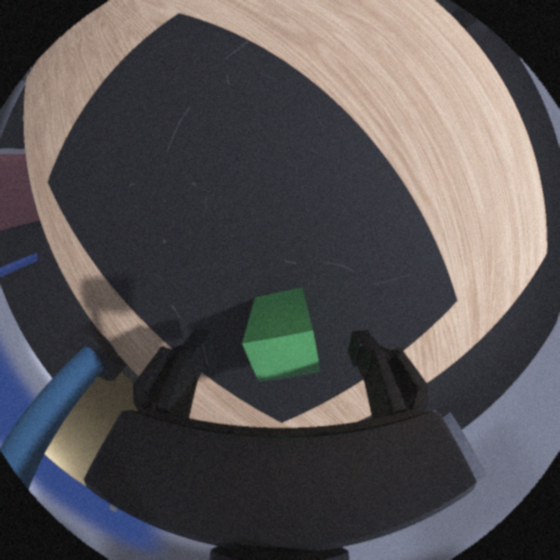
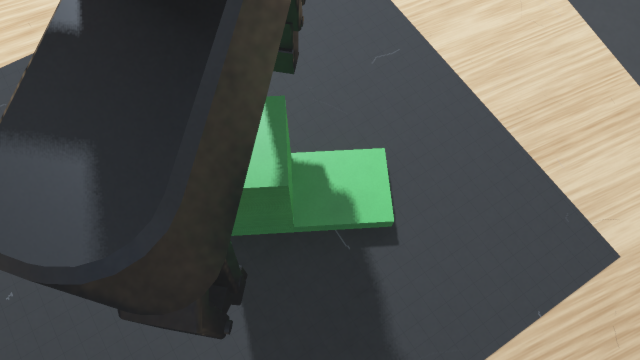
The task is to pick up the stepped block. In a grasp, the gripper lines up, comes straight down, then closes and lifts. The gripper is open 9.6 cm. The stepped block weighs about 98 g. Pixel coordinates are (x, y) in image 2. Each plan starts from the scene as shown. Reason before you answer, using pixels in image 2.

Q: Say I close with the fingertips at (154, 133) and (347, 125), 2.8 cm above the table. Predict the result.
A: Way in: clear.
The fingers overlap it by 3.7 cm from their tips.
Width at the pads: 3.3 cm
Once gripped, the pads press on it head-on.
Weight: about 98 g
Center of mass: (270, 175), 2.1 cm horizontally from the middle of where it's gripped
The pads can hold that.
Answer: It's held firmly, and lifts cleanly.

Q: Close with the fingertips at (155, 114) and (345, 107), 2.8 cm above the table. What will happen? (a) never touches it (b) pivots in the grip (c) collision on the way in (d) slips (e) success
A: Way in: clear.
Between the pads: nothing. They close 0.6 cm to the side of it.
Answer: a

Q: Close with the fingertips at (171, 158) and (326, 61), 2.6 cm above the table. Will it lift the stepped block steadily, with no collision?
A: Way in: clear.
The fingers overlap it by 3.8 cm from their tips.
They only catch its edge, so the first finger pushes it aside.
Answer: No.

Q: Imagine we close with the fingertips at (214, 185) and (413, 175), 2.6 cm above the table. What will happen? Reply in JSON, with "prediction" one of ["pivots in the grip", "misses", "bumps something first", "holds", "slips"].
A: Way in: clear.
The fingers overlap it by 3.9 cm from their tips.
Width at the pads: 3.3 cm
Once gripped, the pads press on it head-on.
Weight: about 98 g
Center of mass: (270, 175), 0.9 cm horizontally from the middle of where it's gripped
The pads can hold that.
Answer: {"prediction": "holds"}

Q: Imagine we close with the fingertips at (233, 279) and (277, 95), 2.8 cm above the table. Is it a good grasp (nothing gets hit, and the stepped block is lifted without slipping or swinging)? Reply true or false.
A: Way in: clear.
The fingers overlap it by 3.7 cm from their tips.
Width at the pads: 4.6 cm
Once gripped, the pads press on it about 10° from head-on.
Weight: about 98 g
Center of mass: (270, 175), 0.6 cm horizontally from the middle of where it's gripped
The pads can hold that.
Answer: true

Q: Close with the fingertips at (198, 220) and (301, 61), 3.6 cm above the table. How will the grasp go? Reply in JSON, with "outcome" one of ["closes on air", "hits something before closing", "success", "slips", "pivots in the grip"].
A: Way in: clear.
The fingers overlap it by 2.9 cm from their tips.
Width at the pads: 4.7 cm
Once gripped, the pads press on it about 15° from head-on.
Weight: about 98 g
Center of mass: (270, 175), 1.6 cm horizontally from the middle of where it's gripped
The pads can hold that.
Answer: {"outcome": "success"}

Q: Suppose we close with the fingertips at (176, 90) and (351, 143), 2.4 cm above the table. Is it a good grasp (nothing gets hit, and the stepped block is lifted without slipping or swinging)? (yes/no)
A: Way in: clear.
The fingers overlap it by 4.1 cm from their tips.
They only catch its edge, so the first finger pushes it aside.
Answer: no

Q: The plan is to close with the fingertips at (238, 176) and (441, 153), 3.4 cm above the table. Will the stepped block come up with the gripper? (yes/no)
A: Way in: a finger hits the stepped block at (225, 127).
Answer: no
